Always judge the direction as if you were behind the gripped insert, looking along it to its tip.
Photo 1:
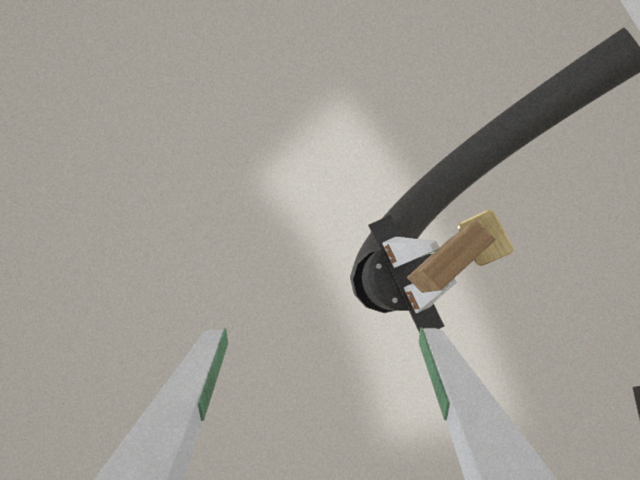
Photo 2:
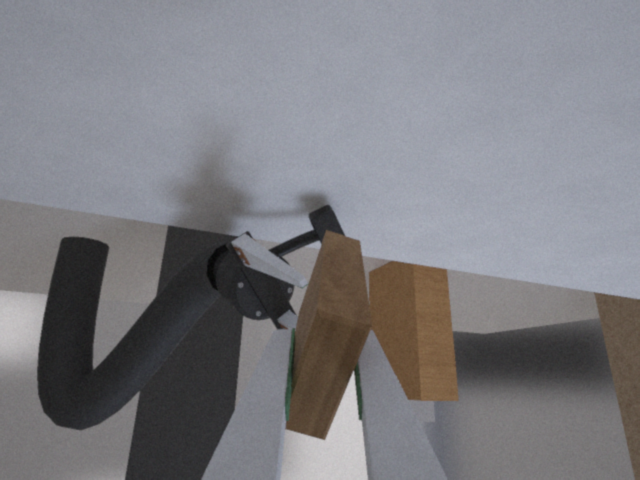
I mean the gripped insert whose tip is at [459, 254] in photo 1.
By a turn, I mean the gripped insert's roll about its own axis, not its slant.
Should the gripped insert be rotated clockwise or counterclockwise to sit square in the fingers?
Counterclockwise
